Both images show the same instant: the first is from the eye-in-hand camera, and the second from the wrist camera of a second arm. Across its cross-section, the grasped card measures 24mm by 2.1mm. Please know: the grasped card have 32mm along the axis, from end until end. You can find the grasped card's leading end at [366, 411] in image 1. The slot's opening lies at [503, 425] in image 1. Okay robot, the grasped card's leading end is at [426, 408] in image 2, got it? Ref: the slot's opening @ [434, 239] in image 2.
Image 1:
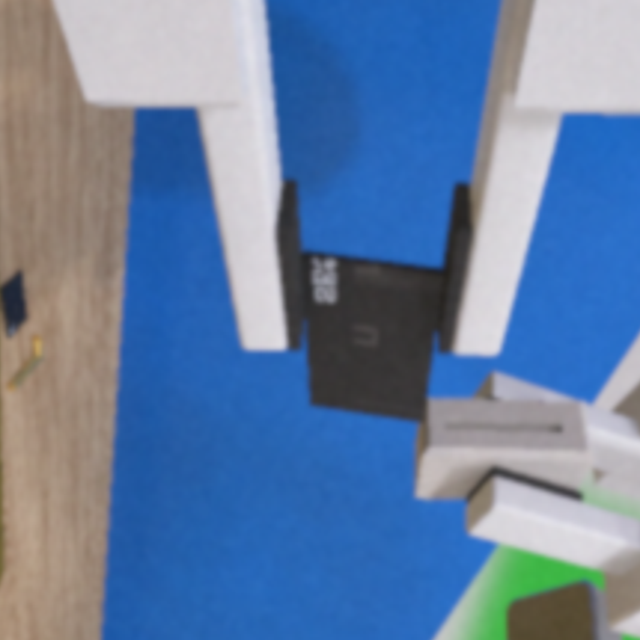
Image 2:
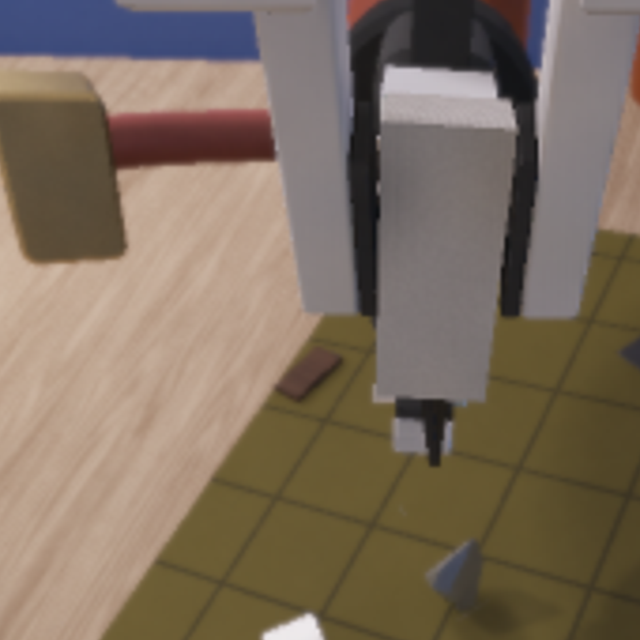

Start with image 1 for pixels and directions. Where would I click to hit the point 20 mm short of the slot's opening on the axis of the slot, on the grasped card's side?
[527, 349]
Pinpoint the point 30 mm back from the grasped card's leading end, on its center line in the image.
[372, 273]
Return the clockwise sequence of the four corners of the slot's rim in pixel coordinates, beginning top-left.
[444, 419], [561, 422], [562, 432], [444, 428]
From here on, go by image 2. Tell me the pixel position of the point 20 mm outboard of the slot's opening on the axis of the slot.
[434, 195]
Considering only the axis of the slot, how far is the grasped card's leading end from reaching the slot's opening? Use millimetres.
2.3 mm
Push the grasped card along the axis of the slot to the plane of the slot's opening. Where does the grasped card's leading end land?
[426, 414]
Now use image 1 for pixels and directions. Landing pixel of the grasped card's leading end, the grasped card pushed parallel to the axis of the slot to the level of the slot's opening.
[366, 419]
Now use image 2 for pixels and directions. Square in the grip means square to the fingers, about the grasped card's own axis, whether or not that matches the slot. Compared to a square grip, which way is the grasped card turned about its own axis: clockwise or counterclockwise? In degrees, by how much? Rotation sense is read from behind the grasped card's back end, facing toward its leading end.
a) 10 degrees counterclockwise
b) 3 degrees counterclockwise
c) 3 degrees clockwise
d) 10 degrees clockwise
d
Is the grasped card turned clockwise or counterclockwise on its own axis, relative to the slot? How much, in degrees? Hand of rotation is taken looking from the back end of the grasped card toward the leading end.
Clockwise, 10 degrees
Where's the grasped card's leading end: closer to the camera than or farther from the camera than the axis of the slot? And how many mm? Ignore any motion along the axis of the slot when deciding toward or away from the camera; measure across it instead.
Farther, 28.7 mm
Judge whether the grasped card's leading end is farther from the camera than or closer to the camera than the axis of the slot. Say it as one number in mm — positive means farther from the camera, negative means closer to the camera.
28.7
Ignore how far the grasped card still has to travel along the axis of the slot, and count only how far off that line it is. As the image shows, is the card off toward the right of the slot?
No
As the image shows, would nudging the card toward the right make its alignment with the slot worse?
No
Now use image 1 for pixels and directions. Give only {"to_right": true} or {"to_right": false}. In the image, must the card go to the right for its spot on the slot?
{"to_right": true}
